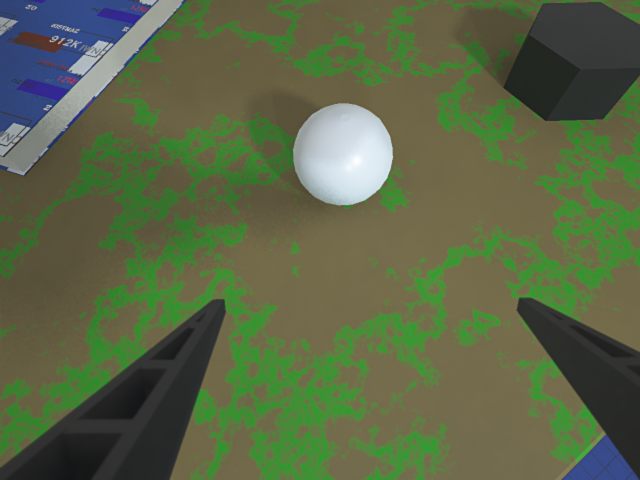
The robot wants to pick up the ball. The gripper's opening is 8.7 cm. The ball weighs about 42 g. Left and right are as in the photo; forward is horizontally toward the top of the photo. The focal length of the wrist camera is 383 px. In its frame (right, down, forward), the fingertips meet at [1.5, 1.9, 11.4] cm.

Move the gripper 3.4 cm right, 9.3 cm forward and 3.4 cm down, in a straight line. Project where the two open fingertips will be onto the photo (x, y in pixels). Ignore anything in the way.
[332, 149] and [508, 148]

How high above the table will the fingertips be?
3.6 cm

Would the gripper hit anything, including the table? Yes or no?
Yes

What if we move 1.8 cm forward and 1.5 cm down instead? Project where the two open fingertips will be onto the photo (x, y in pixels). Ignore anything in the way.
[240, 272] and [485, 270]

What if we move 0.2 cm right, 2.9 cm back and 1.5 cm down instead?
[232, 416] and [527, 415]

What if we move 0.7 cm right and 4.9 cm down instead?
[267, 346] and [480, 345]
